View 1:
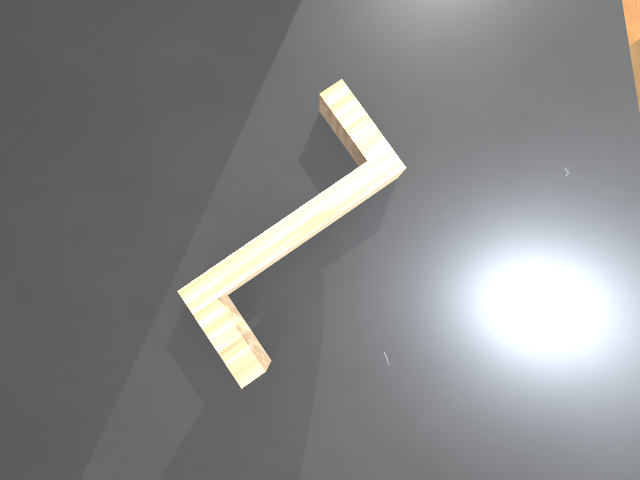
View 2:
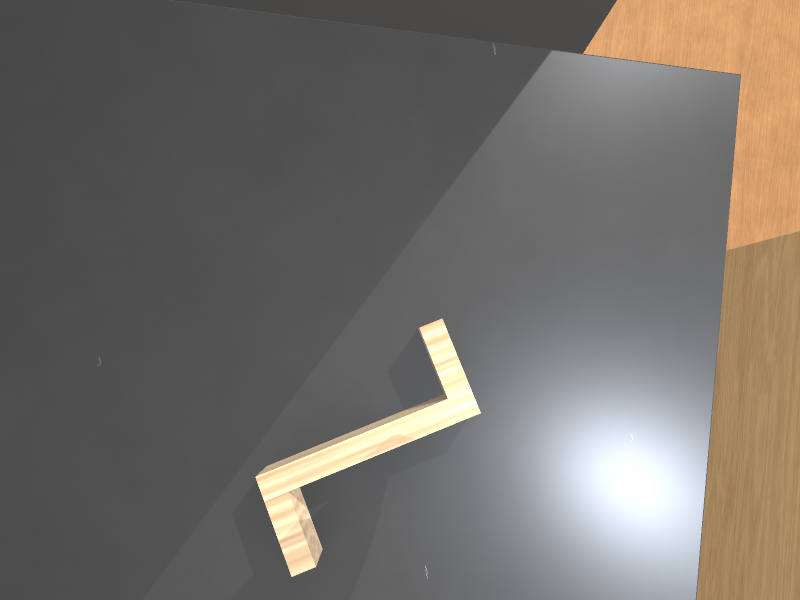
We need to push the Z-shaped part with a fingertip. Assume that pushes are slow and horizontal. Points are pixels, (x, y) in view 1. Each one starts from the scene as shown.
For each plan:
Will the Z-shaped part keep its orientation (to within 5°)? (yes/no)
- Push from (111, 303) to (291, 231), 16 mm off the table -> no
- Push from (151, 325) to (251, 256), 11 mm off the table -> yes
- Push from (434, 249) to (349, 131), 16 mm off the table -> no
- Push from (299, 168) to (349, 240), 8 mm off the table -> no
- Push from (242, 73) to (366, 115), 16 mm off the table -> no
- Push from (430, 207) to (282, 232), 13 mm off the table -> no
